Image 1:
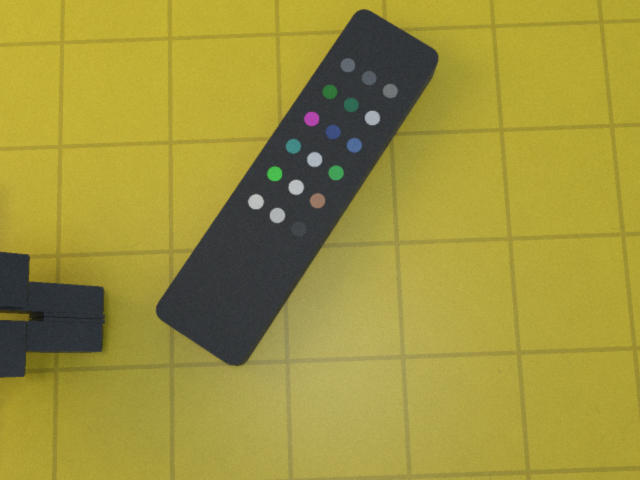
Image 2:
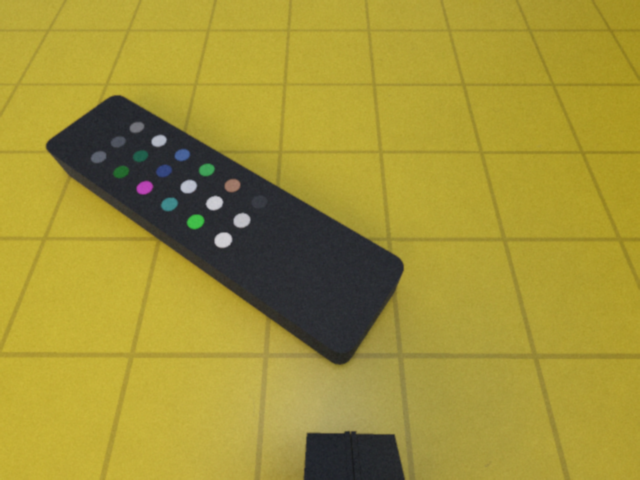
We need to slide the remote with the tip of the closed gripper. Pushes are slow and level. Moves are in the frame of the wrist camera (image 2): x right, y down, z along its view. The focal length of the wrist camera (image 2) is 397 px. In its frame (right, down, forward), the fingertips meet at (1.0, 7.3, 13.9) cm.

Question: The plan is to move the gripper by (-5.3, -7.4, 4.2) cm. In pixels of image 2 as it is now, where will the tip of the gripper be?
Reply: (227, 237)

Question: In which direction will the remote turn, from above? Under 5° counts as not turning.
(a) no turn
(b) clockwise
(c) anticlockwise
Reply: c

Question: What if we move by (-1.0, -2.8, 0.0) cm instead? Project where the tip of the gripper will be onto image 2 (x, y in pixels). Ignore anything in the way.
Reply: (321, 368)

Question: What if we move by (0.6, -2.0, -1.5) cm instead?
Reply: (371, 407)
